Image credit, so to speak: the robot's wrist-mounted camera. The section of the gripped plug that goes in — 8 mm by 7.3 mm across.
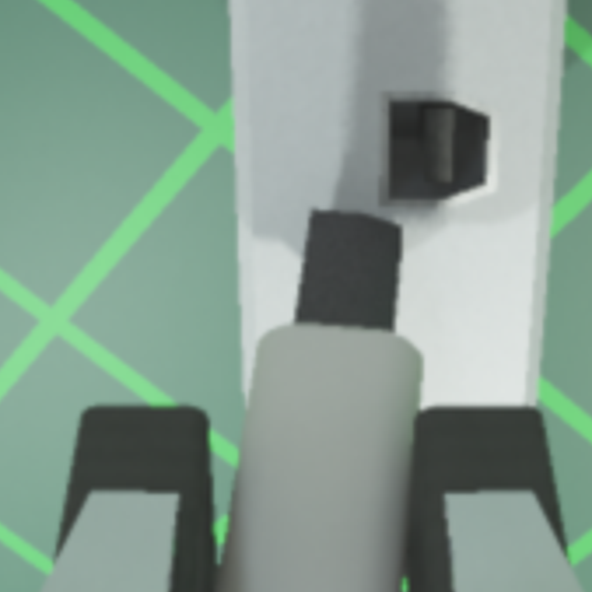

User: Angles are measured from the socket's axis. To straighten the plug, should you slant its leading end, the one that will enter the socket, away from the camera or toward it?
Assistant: away
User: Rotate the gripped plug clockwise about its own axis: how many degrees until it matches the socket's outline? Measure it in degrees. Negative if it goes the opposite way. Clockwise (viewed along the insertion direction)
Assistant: -1
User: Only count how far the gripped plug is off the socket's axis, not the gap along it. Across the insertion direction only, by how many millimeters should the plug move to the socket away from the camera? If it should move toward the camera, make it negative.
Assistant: -6.7 mm
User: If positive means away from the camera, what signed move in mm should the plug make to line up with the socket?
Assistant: -6.7 mm
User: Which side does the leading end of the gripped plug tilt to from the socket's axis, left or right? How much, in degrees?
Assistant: 8 deg right
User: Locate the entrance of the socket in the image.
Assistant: [438, 150]
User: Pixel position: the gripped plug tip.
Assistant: [357, 242]
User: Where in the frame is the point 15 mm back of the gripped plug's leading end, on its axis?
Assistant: [336, 399]
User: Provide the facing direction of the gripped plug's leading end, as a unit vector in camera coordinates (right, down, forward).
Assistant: [0.12, -0.81, 0.57]
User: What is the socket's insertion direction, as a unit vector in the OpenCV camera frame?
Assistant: [0.02, -0.53, 0.85]
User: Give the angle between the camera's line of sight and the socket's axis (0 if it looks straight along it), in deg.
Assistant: 25
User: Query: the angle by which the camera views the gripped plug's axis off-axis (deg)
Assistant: 51
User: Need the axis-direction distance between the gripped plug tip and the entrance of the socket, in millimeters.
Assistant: 1.9
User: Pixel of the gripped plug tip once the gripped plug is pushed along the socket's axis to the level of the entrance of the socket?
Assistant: [357, 231]
